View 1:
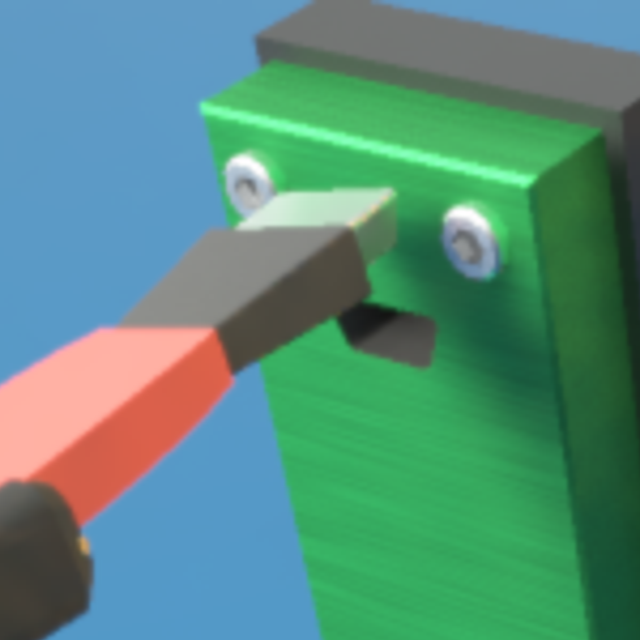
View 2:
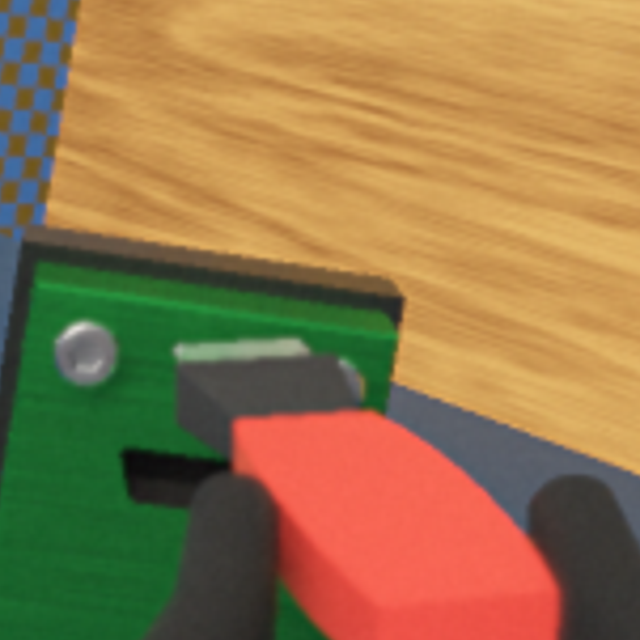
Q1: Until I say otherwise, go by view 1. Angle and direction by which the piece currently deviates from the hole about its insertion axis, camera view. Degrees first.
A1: 10° counterclockwise
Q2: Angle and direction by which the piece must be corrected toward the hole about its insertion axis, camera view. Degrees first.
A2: 10° clockwise
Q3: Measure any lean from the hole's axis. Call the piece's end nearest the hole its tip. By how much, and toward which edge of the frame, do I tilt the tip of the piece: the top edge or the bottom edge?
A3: 3° toward the bottom edge
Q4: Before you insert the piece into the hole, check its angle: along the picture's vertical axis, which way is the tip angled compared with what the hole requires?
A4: Up
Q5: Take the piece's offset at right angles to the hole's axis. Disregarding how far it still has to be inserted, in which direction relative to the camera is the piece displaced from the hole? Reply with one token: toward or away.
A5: toward
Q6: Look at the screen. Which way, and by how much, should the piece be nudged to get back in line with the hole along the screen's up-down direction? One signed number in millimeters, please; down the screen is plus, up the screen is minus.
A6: +9 mm
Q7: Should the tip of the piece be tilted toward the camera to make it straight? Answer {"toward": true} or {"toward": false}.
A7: {"toward": true}
